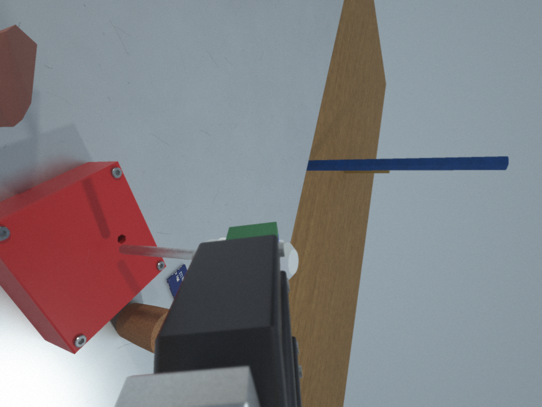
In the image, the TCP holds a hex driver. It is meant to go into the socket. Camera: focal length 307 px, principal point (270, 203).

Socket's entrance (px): (121, 239)
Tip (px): (122, 249)
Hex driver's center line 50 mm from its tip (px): (182, 253)
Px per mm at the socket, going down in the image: 1.6
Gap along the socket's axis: 10.9 mm
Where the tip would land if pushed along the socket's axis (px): (111, 247)
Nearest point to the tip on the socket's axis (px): (132, 240)
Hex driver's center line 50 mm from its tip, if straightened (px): (182, 260)
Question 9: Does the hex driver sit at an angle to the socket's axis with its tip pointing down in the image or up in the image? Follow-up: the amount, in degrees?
Down, 3.8°
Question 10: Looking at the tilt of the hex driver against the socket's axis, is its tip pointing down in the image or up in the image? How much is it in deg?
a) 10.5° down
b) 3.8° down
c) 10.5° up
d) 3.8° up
b
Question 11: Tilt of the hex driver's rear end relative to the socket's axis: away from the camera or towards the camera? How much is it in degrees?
Towards, 1.4°
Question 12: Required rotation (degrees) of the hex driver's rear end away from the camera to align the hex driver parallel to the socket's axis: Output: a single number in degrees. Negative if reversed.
1.4
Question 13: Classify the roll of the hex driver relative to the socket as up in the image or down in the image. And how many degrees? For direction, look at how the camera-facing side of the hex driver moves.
Unclear from this view: probably between 27.0° up and 4.0° down. A closer look or another angle would help.
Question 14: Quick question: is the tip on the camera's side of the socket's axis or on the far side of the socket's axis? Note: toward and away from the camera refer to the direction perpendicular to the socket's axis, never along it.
Camera's side
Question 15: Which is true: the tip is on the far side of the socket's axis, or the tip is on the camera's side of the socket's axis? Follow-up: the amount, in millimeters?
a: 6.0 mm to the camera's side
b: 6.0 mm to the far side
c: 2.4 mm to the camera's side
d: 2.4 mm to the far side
a
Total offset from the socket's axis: 8.6 mm
